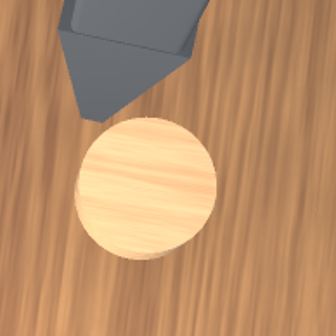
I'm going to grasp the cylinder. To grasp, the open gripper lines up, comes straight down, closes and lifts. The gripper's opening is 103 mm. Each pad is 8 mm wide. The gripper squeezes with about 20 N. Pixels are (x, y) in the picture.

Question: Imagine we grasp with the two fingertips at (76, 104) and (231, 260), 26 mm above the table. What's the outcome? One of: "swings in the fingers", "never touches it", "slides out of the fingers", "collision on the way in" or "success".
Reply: never touches it
